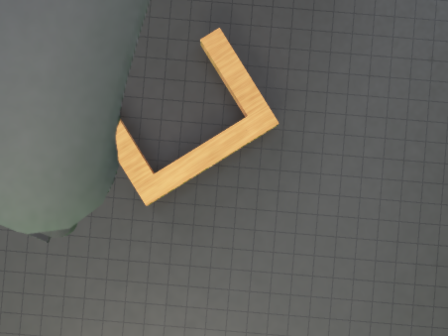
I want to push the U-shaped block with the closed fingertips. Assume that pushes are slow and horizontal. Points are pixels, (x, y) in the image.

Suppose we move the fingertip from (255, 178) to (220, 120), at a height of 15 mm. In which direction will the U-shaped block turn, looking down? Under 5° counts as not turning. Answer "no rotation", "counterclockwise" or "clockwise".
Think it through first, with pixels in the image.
In the image, it goes mostly up.
The center of mass is at (191, 130).
The push's line passes right of the center of mass.
Pushing up, right of the center of mass, turns it counterclockwise.
Answer: counterclockwise
